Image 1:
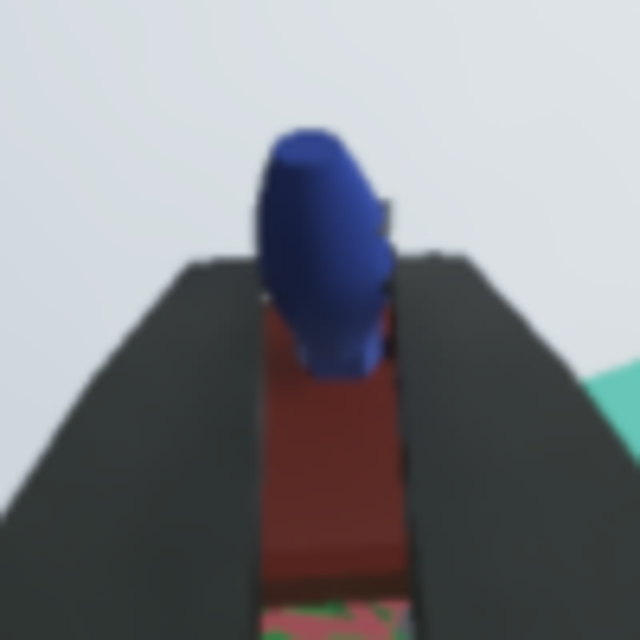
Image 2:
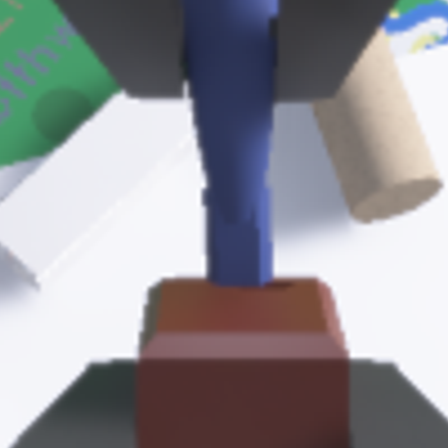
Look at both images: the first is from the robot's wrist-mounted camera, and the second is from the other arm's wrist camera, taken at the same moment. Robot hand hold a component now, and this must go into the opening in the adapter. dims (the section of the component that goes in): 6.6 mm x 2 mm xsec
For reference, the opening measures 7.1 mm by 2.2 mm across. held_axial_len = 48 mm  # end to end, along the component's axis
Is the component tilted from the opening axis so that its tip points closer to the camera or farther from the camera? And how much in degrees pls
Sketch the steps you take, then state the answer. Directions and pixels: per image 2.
If it were straight, the component would be seen about 74° from end-on
It's seen about 74° from end-on
Its back end leans 74 - 74 = 0°
Answer: 0°
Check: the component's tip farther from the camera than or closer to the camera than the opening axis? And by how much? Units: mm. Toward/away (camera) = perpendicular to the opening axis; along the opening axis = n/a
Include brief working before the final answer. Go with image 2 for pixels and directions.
Image 2: tip at (239, 283), opening at (263, 285)
Image 1: tip at (340, 368), opening at (368, 349)
Let g be the gap along the axis, d the offset away from image 2's camera, and s the offset to the right in image 2
s ≈ -2.3 mm
In image 2 it looks 0.2 mm out along the axis: 0.96 g + 0.28 d = 0.2
In image 1 it looks -1.5 mm out along the axis: 0.27 g + 0.96 d + 0.07 s = -1.5
Solving: g = 0.7 mm, d = -1.6 mm
Answer: closer, 1.6 mm
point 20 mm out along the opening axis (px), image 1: (370, 271)
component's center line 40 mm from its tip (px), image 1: (314, 194)
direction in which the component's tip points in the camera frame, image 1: [0.04, 0.40, 0.92]
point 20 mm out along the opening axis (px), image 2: (263, 84)
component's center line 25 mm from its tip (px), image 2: (229, 26)
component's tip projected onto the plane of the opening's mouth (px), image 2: (239, 290)
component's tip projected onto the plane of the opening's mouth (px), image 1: (340, 370)
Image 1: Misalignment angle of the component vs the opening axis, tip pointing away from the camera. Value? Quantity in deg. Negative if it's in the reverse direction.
0
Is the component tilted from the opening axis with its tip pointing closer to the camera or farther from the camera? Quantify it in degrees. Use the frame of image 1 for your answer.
0°
